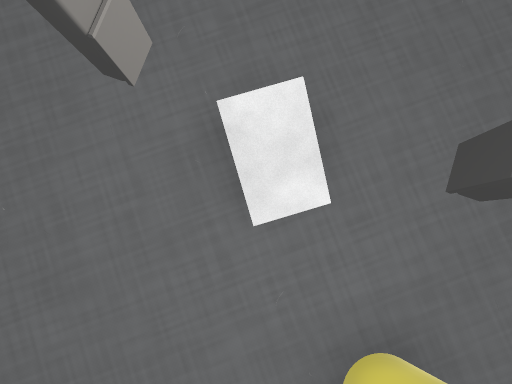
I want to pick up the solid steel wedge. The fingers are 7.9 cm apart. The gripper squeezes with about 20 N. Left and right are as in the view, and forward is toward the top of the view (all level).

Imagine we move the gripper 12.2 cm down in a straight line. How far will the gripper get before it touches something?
All the way
